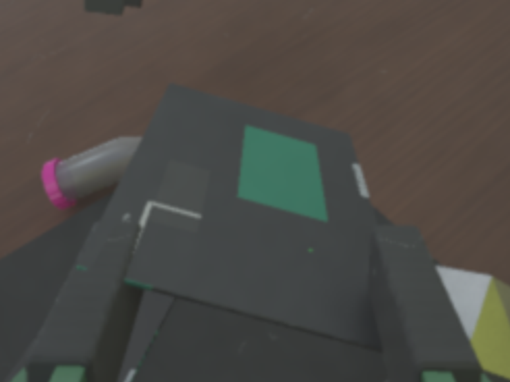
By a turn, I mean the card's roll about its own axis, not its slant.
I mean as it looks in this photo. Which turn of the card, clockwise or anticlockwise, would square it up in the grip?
anticlockwise
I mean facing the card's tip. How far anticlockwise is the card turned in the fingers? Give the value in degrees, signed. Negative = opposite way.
15.7
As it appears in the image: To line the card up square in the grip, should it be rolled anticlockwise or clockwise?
anticlockwise
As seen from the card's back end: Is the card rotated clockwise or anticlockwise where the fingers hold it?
clockwise
